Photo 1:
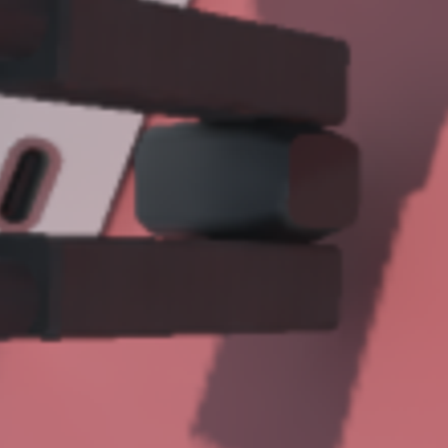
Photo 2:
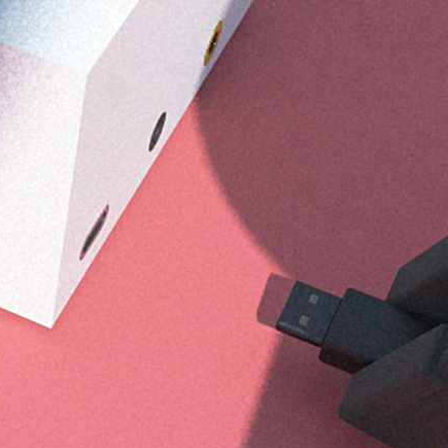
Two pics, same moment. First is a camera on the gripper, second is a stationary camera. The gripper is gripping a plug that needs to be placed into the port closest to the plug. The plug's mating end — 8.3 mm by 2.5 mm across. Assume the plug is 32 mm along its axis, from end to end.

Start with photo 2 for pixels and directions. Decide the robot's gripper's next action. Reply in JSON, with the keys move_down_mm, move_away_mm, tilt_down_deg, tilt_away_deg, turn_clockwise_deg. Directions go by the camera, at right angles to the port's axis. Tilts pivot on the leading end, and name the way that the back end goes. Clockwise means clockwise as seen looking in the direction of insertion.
{"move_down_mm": 0.5, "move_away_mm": 0.5, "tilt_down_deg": 0, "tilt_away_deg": 0, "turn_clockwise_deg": 16}
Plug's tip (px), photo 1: (148, 182)
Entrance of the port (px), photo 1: (24, 185)
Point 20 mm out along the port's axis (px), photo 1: (109, 185)
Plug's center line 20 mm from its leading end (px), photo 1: (254, 181)
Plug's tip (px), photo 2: (285, 304)
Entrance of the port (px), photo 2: (94, 232)
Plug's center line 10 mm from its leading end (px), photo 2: (352, 331)
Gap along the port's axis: 30 mm
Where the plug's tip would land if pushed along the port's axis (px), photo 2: (94, 229)
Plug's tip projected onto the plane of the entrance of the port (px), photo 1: (17, 182)
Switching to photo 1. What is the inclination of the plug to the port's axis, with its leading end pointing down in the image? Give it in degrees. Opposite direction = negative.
0.0
